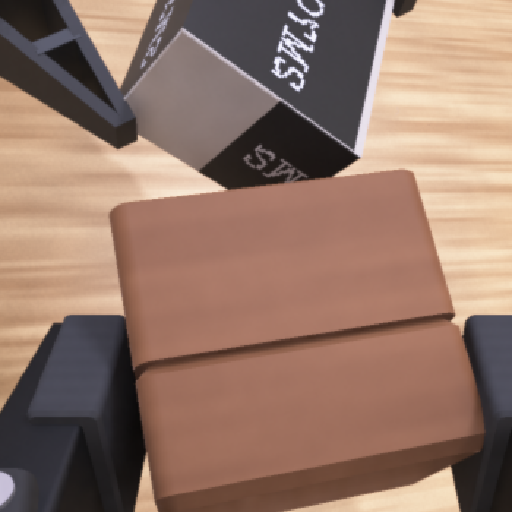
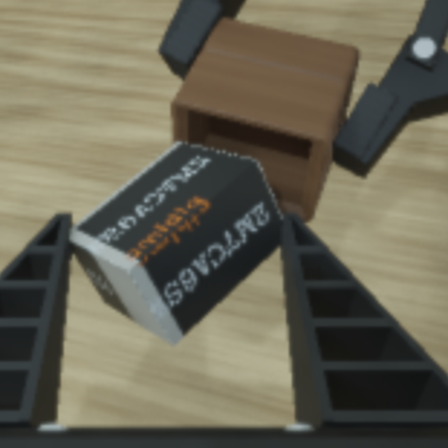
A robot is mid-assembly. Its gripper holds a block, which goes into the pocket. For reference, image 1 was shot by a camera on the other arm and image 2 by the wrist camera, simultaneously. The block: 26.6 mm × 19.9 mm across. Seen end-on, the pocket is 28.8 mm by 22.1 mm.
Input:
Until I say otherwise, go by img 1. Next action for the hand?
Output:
Tilt the block's rear end 23° left and 11° closer to the camera, pivoting on its leading end. Roll it 30° clockwise, as seen from its rear end. Move the block 5.8 mm farther from the camera. Then guide it straight in.
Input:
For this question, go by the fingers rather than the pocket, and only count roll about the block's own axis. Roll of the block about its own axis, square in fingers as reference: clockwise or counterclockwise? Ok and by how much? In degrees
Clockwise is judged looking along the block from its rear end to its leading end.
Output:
35° counterclockwise
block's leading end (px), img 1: [233, 137]
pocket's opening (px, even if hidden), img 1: [257, 241]
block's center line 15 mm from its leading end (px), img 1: [258, 54]
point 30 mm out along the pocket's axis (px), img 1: [216, 53]
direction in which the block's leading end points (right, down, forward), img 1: [-0.20, 0.88, -0.43]
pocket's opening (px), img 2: [243, 164]
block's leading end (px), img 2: [233, 186]
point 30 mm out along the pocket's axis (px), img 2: [199, 263]
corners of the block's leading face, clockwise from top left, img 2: [179, 140], [257, 159], [291, 236], [213, 209]
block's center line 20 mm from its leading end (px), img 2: [166, 244]
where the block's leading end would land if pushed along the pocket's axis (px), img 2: [250, 148]
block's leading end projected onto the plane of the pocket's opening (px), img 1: [251, 222]
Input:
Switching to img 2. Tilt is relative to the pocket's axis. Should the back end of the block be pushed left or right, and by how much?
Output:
Right, 22°
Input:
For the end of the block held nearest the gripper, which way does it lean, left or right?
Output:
left
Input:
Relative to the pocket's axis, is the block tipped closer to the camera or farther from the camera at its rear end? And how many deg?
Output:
12° farther
